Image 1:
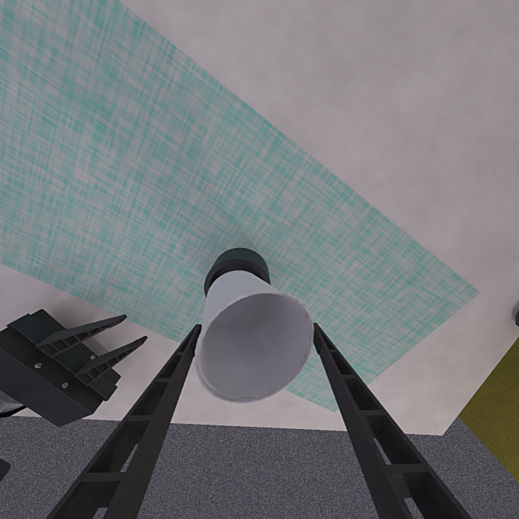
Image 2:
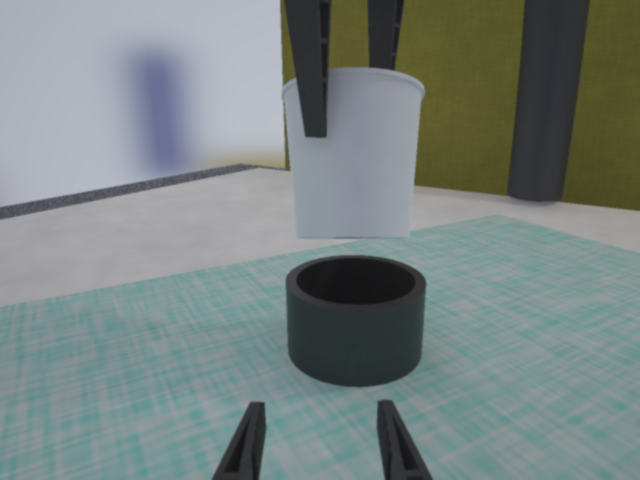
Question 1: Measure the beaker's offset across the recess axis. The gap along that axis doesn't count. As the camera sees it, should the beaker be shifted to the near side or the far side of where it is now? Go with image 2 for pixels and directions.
the near side
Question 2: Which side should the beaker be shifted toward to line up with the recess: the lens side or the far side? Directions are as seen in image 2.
the lens side
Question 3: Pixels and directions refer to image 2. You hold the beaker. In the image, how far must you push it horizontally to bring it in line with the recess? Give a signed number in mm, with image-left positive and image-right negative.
-1.7 mm
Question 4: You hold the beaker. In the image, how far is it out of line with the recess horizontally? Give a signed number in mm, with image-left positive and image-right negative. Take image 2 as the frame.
+1.7 mm
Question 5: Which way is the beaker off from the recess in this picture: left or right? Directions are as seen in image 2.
left
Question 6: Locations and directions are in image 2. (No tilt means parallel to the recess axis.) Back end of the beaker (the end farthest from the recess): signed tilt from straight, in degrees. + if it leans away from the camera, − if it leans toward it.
18.6°
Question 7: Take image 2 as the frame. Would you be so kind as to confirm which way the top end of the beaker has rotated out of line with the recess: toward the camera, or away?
Away
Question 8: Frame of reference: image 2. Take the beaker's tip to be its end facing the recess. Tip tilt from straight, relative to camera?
18.6° toward the camera.
